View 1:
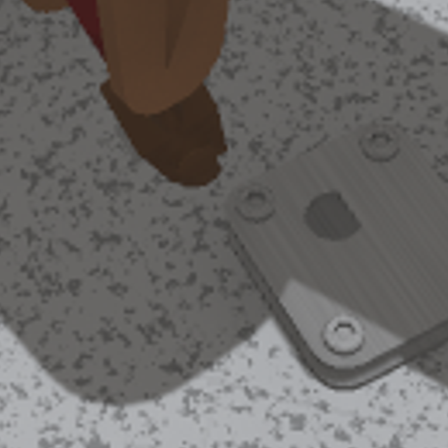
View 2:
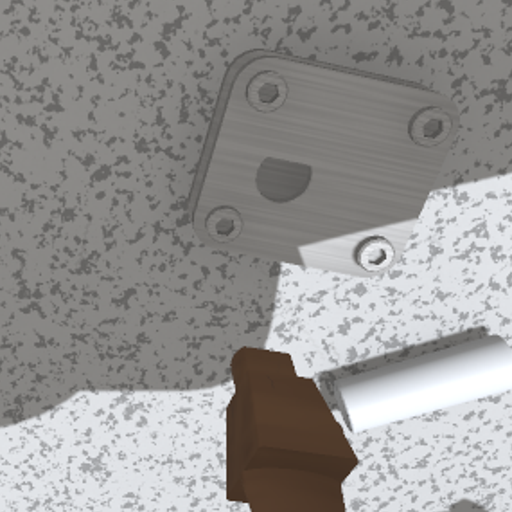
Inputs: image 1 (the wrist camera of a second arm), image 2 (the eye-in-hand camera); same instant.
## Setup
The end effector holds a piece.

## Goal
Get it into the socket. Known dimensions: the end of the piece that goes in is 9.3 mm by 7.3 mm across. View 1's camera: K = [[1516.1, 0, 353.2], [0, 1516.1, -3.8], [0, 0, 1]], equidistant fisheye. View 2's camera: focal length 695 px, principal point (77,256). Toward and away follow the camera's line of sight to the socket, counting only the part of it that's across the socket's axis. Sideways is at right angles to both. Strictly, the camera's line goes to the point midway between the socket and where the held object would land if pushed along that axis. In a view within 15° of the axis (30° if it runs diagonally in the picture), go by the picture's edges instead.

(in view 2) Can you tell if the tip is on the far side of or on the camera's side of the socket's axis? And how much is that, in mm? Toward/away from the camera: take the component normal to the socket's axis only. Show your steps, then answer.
View 2: tip at (260,360), socket at (284,177)
View 1: tip at (197,160), socket at (334,214)
Let g be the gap along the axis, d the offset away from view 2's camera, and s the offset to the right in view 2
s ≈ -17.8 mm
In view 2 it looks 20.3 mm out along the axis: 0.42 g + 0.89 d + 0.15 s = 20.3
In view 1 it looks 8.1 mm out along the axis: 0.54 g - 0.81 d - 0.23 s = 8.1
Solving: g = 27.0 mm, d = 13.1 mm
Answer: 13.1 mm to the far side

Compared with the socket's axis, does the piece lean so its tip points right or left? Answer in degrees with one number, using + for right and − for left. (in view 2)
+8

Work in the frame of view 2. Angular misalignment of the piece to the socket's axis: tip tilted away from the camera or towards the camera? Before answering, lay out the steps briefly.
If it were straight, the piece would be seen about 37° from end-on
It's seen about 50° from end-on
Its tail end leans 50 - 37 = 13° away from the camera, so its tip points towards the camera
Answer: Towards
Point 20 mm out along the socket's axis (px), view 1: (334,145)
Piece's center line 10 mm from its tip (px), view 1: (178,131)
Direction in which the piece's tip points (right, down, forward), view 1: [0.18, 0.52, 0.84]
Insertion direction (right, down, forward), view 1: [-0.01, 0.66, 0.75]
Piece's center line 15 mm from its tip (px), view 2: (280,442)
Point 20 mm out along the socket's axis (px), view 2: (319,221)
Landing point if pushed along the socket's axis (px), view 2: (227,280)
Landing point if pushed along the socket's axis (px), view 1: (209,253)

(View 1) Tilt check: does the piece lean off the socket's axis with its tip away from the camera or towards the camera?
Away
